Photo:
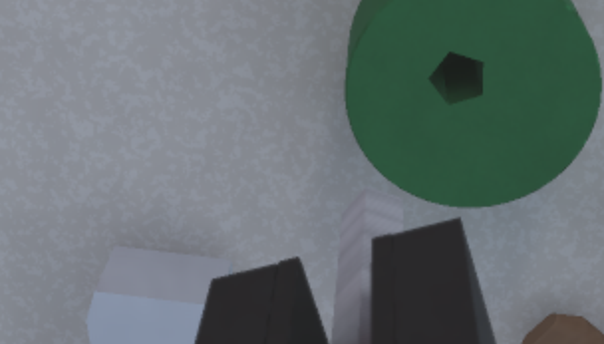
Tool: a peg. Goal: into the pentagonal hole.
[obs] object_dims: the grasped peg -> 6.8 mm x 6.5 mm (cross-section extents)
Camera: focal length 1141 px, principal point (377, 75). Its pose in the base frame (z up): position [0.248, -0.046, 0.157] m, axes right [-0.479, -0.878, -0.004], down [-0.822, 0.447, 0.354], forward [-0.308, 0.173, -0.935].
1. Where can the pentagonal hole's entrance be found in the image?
(458, 78)

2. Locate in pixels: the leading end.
(375, 212)

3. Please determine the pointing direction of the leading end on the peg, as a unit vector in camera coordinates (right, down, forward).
[0.01, -0.39, 0.92]

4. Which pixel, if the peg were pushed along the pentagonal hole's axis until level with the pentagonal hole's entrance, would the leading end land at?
(376, 109)

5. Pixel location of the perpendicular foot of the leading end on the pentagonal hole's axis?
(475, 176)

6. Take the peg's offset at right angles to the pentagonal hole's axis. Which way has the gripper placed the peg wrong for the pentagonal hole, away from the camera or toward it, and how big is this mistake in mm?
Away from the camera, 3.5 mm.

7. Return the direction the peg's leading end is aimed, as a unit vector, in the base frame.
[0.03, -0.03, -1.00]

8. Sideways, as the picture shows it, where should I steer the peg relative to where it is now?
Further right

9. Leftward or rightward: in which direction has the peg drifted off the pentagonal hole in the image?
Leftward

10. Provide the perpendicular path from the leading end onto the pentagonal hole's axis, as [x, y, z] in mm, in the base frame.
[-1.3, -11.6, 0.0]

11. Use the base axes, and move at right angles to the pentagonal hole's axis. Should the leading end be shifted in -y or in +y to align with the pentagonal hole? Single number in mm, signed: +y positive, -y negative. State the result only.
-11.6

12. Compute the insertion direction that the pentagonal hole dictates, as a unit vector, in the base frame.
[0.00, 0.00, -1.00]
